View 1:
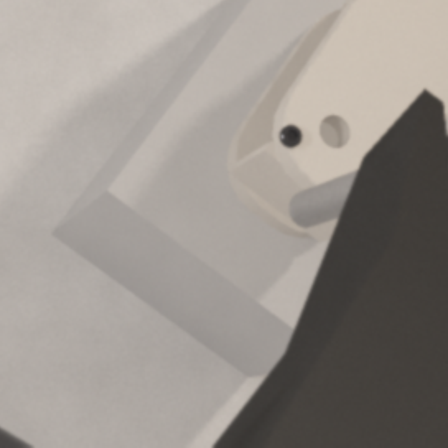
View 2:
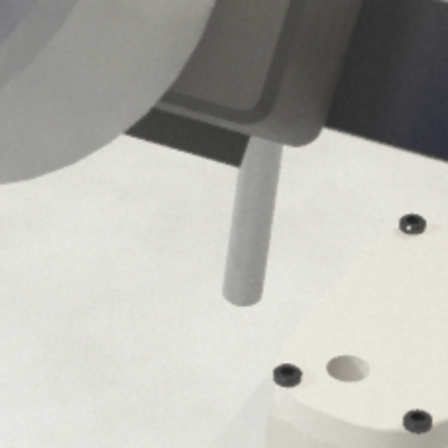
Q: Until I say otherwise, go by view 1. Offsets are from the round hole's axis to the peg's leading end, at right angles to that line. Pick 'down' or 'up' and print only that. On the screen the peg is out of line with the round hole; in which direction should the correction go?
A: up
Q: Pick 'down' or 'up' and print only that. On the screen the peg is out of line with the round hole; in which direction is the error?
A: down
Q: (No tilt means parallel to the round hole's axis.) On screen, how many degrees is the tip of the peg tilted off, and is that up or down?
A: 2.8°, up
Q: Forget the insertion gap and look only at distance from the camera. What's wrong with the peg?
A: Too close to the camera.
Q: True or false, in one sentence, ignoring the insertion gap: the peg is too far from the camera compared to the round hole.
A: False, it is not too far from the camera.
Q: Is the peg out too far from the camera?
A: No
